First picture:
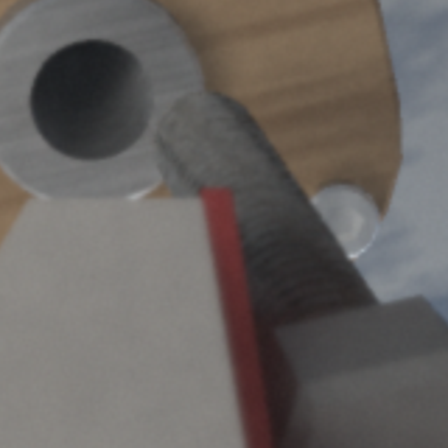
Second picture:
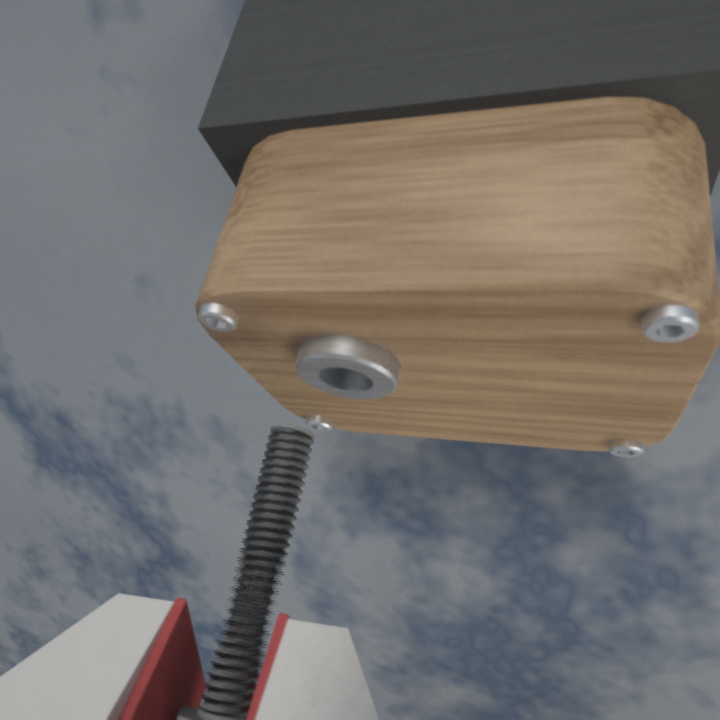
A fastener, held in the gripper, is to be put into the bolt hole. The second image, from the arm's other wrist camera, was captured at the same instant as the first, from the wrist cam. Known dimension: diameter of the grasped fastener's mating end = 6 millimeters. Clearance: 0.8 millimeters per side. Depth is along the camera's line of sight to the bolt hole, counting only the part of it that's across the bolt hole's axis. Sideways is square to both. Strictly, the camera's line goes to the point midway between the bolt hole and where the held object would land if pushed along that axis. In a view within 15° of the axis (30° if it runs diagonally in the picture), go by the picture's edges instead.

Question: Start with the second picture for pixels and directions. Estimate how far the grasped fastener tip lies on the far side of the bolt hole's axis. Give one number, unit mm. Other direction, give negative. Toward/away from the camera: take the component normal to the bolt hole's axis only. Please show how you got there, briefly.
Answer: The second picture: leading end at (293,431), bolt hole at (345,379)
The first picture: leading end at (204,140), bolt hole at (91,100)
Let g be the gap along the axis, d the offset away from the second picture's camera, and s the offset to the right in the second picture
s ≈ -5.2 mm
In the second picture it looks 7.8 mm out along the axis: 0.93 g + 0.38 d + 0.01 s = 7.8
In the first picture it looks 4.2 mm out along the axis: 0.32 g - 0.79 d - 0.52 s = 4.2
Solving: g = 7.9 mm, d = 1.3 mm
Final answer: +1.3
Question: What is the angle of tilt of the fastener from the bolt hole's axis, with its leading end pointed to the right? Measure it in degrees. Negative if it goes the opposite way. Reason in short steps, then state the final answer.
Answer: Leading end at (293,431)
30 mm back along its center line: (229,697)
If it were straight, that would be at (229,697)
The difference has a component of 0.0 px to the left
At about 9.44 px/mm, that's 0.0 / 9.44 = 0.0 mm
Its back end leans asin(0.0 / 30) = 0° that way
Final answer: 0
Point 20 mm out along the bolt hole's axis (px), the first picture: (141,227)
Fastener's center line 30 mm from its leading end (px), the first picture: (357,408)
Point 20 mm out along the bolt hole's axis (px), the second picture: (313,533)
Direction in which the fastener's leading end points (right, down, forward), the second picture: [0.18, -0.89, 0.41]
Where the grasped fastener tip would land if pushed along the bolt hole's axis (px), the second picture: (306,374)
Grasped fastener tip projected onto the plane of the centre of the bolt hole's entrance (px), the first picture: (179,97)
